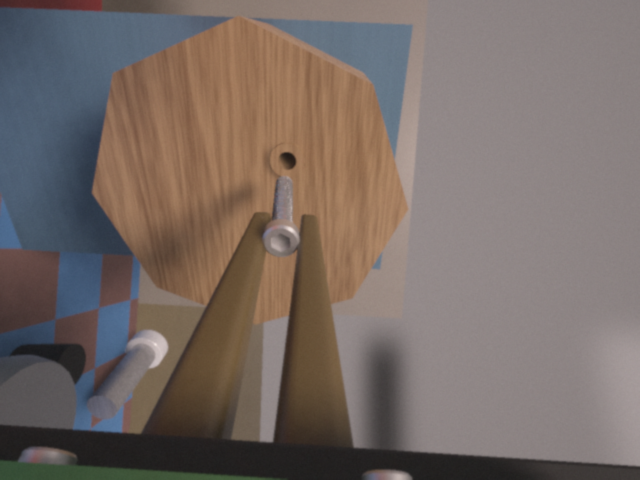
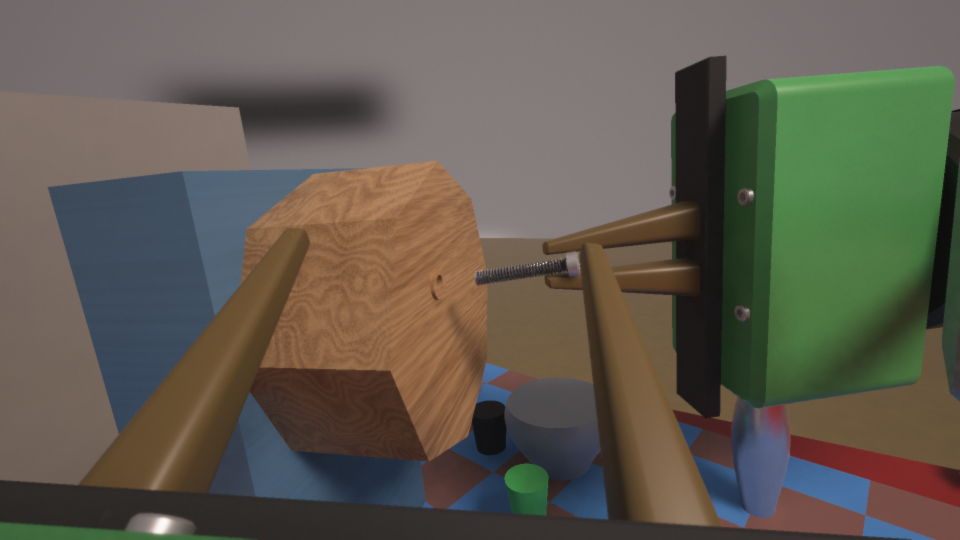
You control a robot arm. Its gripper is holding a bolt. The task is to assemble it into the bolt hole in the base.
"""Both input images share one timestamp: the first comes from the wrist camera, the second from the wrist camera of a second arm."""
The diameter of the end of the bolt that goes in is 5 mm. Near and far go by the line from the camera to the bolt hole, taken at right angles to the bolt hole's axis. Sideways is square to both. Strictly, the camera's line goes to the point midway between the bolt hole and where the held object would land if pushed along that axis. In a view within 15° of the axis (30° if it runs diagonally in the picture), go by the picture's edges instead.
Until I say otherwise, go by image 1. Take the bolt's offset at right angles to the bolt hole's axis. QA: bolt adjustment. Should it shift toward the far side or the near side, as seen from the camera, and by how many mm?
Near side, 2.9 mm

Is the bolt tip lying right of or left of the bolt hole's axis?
right

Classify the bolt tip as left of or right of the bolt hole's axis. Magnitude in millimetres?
1.7 mm right

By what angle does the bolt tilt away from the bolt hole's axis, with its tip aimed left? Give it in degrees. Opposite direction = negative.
+6

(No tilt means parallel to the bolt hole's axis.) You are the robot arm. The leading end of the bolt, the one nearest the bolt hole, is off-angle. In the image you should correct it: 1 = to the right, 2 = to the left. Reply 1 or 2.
1
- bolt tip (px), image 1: (284,183)
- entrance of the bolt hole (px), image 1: (287,160)
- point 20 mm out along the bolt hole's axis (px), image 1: (278,182)
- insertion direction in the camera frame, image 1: [0.04, -0.47, 0.88]
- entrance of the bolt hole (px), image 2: (439,283)
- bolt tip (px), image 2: (476,278)
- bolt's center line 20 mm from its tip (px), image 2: (536,269)
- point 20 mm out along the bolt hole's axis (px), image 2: (498,281)
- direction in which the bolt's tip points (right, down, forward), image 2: [-0.96, 0.15, 0.25]
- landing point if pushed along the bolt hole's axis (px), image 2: (442,279)
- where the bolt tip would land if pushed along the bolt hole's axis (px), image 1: (288,171)
